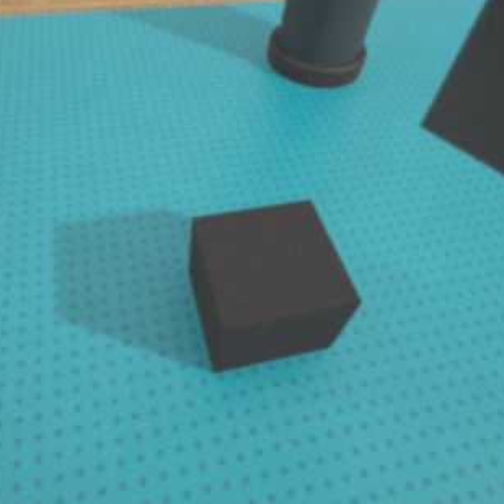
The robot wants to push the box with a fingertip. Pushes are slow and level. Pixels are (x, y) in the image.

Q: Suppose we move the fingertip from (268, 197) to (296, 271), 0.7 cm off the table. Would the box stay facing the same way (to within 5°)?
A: No.
